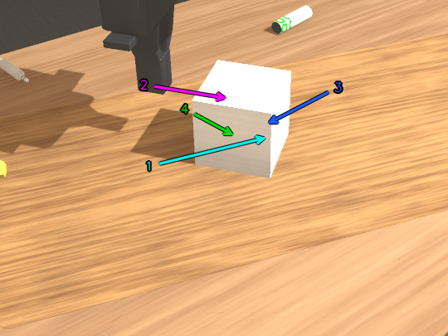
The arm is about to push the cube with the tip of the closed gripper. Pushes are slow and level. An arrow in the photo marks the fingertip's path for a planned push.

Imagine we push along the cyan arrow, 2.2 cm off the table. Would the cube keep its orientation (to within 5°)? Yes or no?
No
